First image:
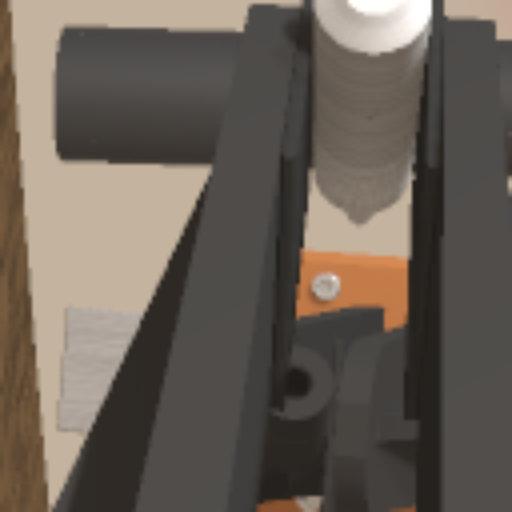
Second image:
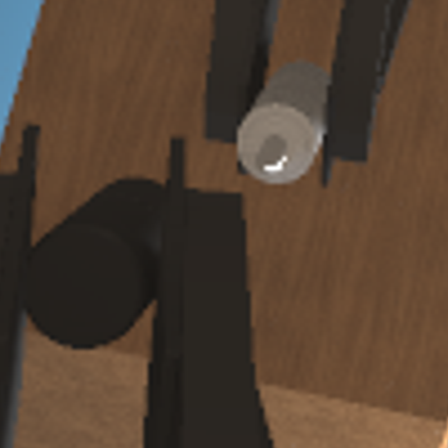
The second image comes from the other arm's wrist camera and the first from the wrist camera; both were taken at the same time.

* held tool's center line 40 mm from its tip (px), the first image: (370, 46)
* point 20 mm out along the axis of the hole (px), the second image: (172, 195)
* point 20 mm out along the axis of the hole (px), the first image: (297, 325)
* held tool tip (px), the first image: (358, 224)
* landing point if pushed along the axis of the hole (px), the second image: (200, 250)
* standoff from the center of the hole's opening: 48 mm
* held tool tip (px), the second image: (263, 168)
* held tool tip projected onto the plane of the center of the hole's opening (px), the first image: (340, 380)

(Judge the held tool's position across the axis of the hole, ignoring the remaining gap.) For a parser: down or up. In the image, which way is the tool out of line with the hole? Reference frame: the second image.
down
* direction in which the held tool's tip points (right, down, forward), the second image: [-0.14, 0.04, -0.99]
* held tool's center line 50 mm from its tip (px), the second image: (302, 94)
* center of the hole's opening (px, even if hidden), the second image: (136, 232)
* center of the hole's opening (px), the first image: (294, 382)

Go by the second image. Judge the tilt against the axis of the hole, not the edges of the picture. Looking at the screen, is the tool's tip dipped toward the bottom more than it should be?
Yes

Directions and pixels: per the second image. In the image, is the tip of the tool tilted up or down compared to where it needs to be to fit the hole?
down

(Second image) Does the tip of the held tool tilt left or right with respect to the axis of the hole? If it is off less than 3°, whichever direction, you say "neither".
neither
